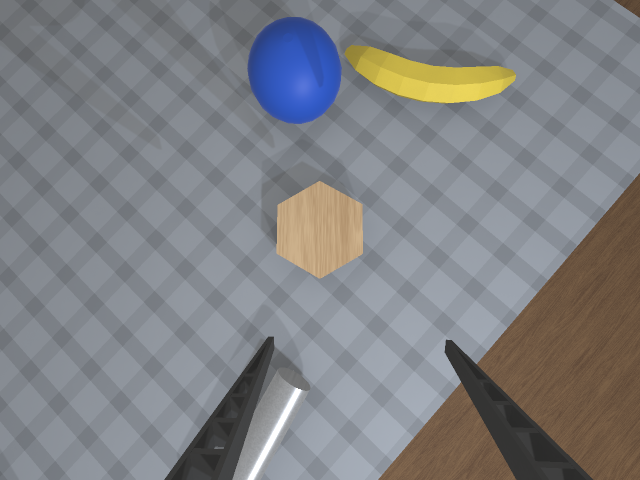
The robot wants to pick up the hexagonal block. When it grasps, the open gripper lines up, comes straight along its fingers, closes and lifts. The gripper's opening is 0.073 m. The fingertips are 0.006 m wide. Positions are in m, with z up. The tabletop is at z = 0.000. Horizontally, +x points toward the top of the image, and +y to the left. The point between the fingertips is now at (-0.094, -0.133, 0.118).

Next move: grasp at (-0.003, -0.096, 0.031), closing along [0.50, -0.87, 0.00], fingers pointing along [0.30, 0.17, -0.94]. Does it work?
No.
